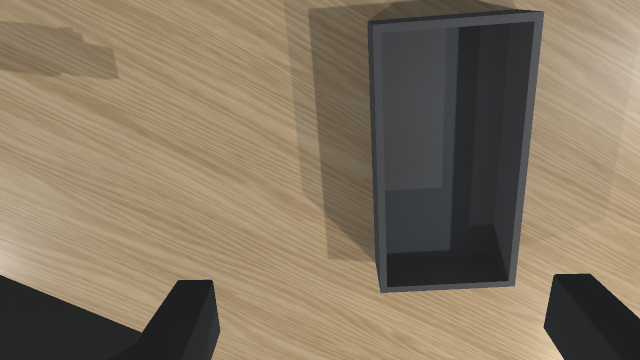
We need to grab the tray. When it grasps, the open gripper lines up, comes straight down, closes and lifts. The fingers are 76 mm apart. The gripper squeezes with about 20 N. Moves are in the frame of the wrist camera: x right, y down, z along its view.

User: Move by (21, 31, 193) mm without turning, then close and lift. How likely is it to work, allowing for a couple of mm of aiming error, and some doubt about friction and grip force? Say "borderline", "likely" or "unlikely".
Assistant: unlikely
